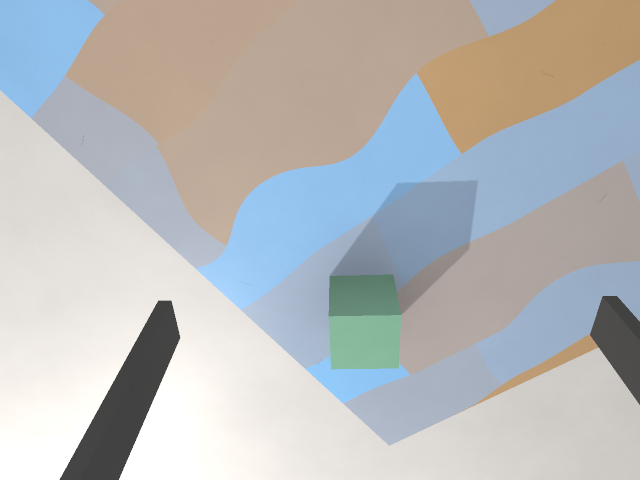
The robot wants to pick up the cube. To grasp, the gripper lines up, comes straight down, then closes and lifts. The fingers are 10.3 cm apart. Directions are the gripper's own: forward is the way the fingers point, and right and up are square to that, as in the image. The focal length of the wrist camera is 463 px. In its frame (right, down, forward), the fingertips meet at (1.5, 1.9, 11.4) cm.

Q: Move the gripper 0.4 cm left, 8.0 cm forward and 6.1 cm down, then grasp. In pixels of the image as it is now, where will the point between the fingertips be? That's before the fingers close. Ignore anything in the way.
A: (354, 310)

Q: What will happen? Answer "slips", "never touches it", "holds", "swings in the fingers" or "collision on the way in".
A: holds
